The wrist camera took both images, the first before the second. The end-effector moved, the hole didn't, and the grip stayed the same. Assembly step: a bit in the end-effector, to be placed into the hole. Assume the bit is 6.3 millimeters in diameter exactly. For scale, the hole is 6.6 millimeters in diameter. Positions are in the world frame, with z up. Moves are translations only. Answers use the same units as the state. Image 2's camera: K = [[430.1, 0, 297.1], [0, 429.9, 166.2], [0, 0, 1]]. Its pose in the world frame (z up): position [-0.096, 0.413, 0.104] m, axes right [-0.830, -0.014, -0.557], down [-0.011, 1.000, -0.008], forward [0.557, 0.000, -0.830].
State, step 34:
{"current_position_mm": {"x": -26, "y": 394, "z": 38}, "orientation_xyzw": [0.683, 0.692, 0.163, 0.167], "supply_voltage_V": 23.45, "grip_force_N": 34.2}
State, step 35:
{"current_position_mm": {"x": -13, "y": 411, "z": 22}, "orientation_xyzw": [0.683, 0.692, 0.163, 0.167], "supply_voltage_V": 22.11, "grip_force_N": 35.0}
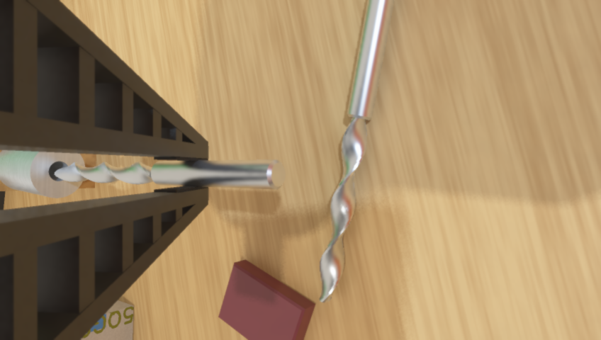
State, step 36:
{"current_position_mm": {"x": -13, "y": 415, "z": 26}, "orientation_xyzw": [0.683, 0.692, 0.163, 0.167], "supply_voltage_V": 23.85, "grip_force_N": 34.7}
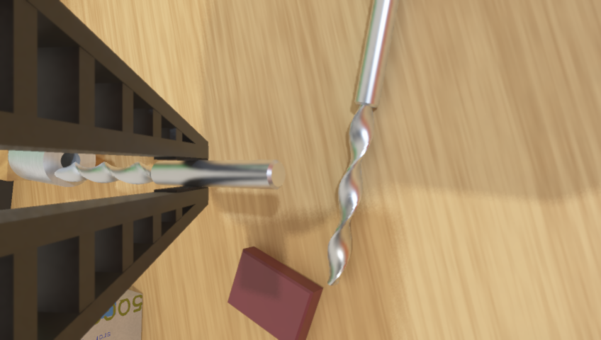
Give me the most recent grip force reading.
34.7 N
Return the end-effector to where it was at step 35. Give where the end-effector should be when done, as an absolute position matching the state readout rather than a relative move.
{"x": -13, "y": 411, "z": 22}
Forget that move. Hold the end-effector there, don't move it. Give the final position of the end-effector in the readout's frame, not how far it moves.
{"x": -13, "y": 415, "z": 26}
